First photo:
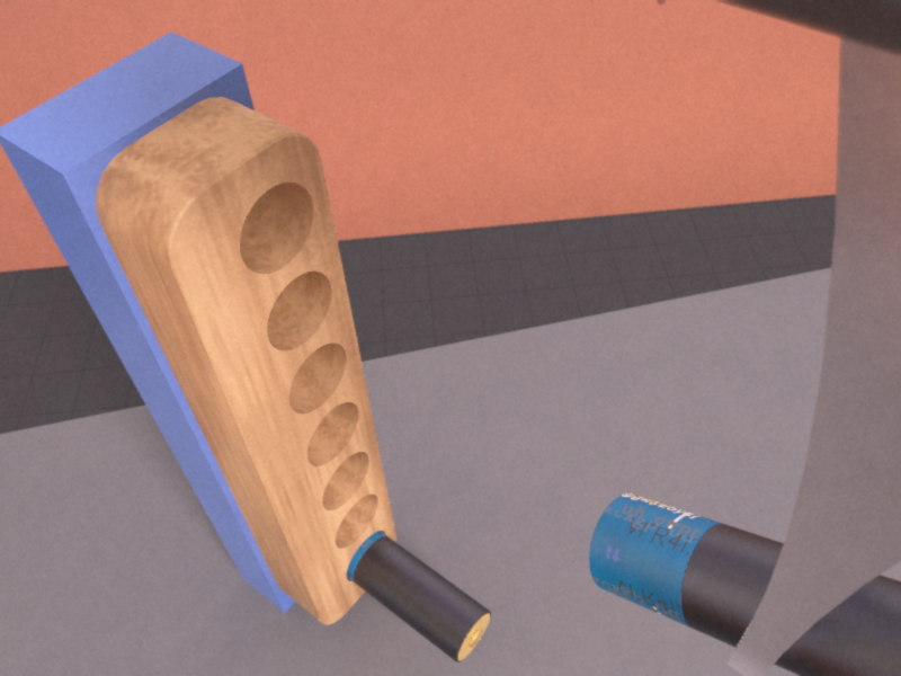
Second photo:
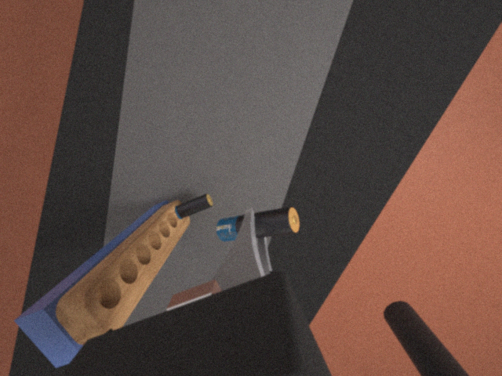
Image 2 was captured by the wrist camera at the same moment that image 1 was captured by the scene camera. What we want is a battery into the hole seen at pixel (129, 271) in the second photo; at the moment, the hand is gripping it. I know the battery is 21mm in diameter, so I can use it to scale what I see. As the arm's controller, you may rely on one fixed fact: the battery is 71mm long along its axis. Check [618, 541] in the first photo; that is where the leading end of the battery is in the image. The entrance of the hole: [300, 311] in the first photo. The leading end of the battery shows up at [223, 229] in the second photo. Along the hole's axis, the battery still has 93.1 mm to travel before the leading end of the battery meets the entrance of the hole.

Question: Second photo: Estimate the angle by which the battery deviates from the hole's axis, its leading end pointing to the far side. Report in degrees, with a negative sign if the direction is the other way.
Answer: 23
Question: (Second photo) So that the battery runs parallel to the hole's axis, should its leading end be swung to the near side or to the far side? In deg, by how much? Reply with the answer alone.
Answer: Near side, 23 deg
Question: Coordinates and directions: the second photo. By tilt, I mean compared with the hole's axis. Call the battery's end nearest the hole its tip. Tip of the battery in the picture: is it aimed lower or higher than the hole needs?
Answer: higher
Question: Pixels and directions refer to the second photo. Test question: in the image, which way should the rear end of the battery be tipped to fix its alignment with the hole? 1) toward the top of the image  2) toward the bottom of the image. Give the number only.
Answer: 1
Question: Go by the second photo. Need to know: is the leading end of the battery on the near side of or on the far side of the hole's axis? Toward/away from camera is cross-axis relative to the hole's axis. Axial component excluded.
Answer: Far side
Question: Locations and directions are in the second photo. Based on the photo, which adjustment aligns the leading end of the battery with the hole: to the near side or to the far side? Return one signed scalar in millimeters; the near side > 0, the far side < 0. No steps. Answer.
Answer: 11.2
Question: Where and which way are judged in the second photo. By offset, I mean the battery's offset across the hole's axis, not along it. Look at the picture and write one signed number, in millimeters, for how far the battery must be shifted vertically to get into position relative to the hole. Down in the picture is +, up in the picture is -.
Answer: +3.6 mm
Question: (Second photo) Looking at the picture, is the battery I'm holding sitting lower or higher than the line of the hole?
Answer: higher
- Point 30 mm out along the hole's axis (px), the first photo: [391, 367]
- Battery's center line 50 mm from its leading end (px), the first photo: [863, 634]
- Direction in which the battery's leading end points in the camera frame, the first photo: [-0.68, -0.14, 0.72]
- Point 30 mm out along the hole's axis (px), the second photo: [157, 260]
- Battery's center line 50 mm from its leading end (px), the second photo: [271, 223]
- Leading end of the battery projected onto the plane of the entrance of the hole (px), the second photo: [136, 264]
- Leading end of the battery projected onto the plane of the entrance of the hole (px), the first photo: [306, 343]
